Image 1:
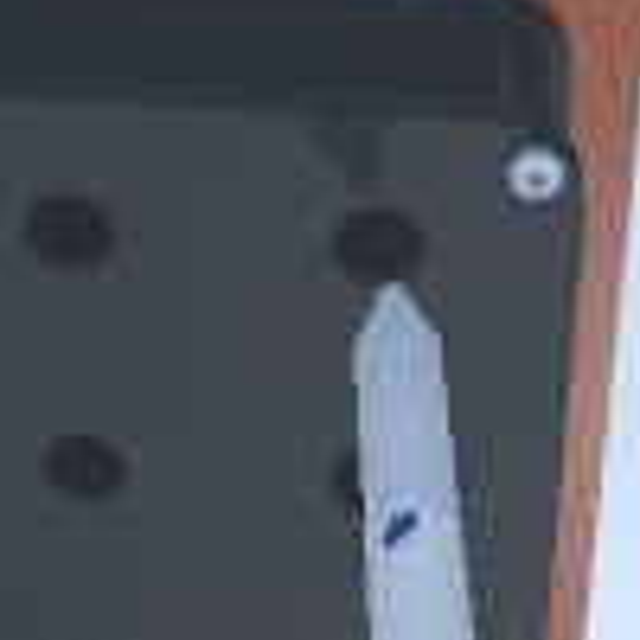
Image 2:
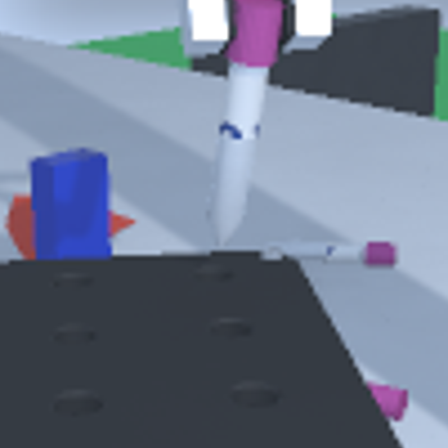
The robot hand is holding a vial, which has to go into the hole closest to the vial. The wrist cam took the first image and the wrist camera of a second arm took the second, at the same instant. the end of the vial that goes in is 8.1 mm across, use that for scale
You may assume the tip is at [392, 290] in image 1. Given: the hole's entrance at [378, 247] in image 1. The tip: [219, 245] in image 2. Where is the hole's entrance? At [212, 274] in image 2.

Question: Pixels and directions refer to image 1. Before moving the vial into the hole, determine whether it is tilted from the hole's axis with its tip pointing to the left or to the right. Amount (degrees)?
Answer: left, 7°

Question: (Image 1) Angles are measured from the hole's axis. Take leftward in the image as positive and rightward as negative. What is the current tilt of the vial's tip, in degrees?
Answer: 7°

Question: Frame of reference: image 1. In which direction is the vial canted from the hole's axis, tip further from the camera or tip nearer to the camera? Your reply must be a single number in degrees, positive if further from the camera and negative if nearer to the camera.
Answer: -9

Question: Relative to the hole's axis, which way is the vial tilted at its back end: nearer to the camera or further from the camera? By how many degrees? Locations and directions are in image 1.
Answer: further, 9°

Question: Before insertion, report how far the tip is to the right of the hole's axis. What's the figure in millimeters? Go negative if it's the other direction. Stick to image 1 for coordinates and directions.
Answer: 1.7

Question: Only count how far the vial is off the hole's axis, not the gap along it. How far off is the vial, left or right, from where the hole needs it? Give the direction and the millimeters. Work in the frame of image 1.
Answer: 1.7 mm right

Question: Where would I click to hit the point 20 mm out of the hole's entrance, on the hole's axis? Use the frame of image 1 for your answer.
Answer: [366, 382]

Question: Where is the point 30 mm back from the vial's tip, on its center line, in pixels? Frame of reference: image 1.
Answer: [415, 564]

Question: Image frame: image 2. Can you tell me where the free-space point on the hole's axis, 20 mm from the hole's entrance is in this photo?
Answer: [212, 190]

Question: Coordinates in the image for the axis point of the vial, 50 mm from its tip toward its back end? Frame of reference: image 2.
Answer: [254, 32]

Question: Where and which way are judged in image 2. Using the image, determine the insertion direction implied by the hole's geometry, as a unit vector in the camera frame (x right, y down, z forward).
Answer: [0.04, 0.91, 0.40]

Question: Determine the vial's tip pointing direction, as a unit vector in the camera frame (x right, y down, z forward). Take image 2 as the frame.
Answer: [-0.09, 0.84, 0.54]

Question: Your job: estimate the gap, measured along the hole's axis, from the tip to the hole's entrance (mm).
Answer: 6.9 mm

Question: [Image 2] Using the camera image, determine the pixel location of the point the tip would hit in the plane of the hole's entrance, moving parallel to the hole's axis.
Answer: [219, 274]

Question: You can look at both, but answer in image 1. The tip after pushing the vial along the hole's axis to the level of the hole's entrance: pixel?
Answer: [395, 247]
